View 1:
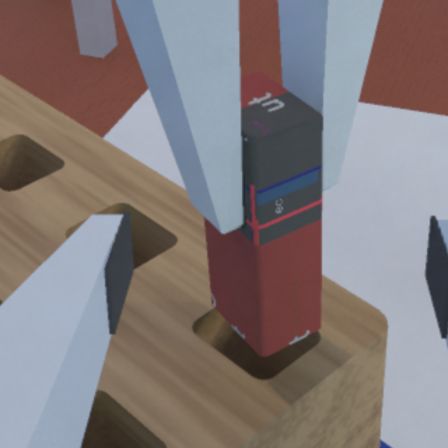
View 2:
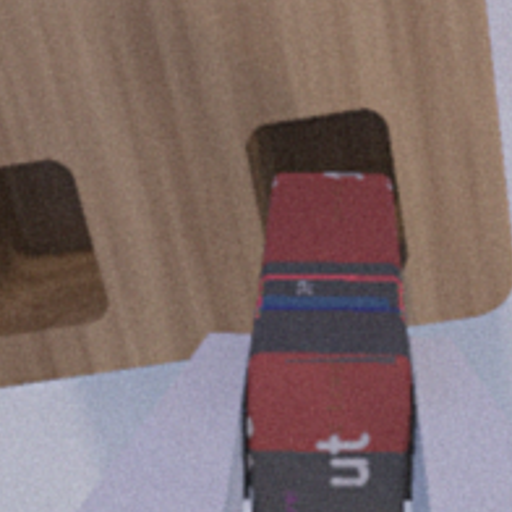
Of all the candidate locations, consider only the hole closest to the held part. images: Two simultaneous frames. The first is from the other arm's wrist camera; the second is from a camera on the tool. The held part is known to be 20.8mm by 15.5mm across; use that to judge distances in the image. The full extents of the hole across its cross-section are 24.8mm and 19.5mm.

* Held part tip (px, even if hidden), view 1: (265, 316)
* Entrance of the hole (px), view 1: (256, 331)
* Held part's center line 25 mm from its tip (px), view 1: (261, 223)
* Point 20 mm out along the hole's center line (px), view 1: (252, 262)
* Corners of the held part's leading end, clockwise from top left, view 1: (212, 304), (267, 278), (320, 328), (263, 357)
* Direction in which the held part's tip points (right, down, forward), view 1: [0.01, 0.79, 0.61]
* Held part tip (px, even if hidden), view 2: (331, 247)
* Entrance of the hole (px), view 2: (328, 203)
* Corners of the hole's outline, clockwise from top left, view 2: (241, 127), (385, 104), (411, 274), (275, 295)
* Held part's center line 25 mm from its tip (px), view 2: (330, 329)
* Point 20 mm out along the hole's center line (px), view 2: (327, 260)
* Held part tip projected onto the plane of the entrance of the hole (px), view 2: (331, 227)
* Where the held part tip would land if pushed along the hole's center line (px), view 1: (266, 340)
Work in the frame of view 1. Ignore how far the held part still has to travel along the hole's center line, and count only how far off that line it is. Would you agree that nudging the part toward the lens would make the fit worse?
Yes
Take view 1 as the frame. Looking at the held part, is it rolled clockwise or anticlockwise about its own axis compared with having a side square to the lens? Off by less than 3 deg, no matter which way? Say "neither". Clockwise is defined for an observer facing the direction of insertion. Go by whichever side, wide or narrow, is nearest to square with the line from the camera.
Anticlockwise
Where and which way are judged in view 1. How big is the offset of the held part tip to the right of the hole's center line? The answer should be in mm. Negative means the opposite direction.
2.2
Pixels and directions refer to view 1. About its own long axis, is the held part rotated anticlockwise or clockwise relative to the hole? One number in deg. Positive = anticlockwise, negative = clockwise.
-10
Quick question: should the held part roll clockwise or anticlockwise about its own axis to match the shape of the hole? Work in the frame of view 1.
Anticlockwise
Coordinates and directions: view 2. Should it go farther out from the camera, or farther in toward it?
Farther in toward the camera, 3.5 mm.
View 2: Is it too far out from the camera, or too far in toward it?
Too far out from the camera, 3.5 mm.
